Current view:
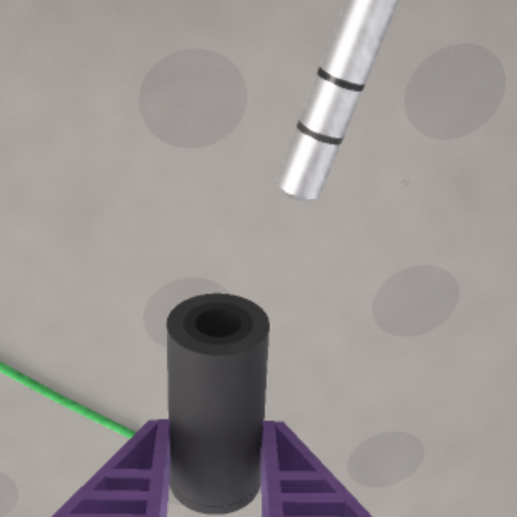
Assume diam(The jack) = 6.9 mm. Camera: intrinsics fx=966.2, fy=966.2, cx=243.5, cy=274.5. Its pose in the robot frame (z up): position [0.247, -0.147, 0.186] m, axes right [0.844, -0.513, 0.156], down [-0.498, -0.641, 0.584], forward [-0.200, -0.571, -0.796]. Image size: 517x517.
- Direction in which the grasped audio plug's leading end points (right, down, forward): [-0.33, 0.85, 0.41]
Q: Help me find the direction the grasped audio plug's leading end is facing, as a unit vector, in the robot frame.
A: [-0.78, -0.61, 0.12]
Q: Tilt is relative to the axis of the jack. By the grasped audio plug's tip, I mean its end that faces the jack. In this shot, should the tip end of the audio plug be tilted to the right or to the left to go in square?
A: It should be tilted to the right.
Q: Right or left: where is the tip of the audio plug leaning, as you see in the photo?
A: left
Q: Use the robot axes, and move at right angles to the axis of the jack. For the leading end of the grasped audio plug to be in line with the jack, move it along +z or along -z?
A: -z
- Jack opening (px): (218, 323)
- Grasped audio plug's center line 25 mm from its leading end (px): (364, 18)
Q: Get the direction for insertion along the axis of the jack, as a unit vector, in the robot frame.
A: [-0.55, -0.84, 0.03]
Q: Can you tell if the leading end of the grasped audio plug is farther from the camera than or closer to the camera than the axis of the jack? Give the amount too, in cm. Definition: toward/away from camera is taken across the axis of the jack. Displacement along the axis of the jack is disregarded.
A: Farther, 0.06 cm
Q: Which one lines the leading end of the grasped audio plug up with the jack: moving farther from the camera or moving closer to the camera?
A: Closer
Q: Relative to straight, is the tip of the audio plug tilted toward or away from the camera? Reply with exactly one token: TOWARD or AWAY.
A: TOWARD
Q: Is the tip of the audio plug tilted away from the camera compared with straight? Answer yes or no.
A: no
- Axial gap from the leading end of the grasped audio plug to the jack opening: 2.20 cm
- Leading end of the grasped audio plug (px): (295, 194)
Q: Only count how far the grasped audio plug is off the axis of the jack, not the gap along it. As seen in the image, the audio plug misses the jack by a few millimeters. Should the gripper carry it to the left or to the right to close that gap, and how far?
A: To the left, 10.2 mm
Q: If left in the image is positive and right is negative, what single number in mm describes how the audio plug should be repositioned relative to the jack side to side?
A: +10.2 mm
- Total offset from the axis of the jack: 1.02 cm
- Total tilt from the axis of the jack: 19°
